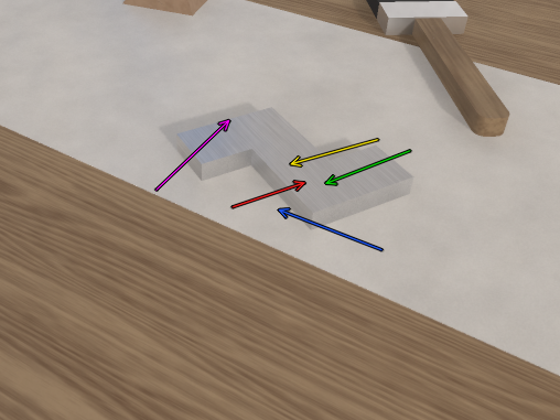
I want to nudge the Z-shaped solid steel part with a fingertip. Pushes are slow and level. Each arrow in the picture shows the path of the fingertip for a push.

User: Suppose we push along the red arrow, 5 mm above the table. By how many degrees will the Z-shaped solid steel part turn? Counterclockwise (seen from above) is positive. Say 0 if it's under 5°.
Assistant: 22
